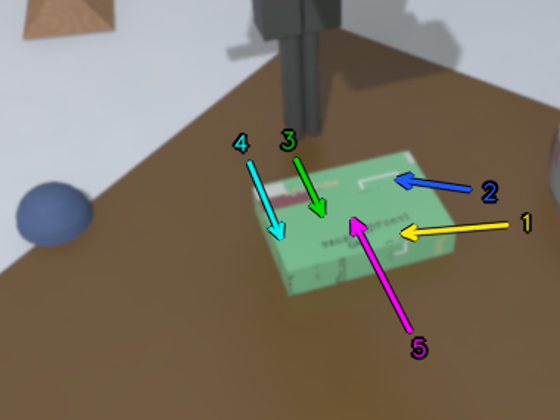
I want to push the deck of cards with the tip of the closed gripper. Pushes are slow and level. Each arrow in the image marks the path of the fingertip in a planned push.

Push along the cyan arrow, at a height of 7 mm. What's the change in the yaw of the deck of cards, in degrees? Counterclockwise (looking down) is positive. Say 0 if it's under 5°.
32
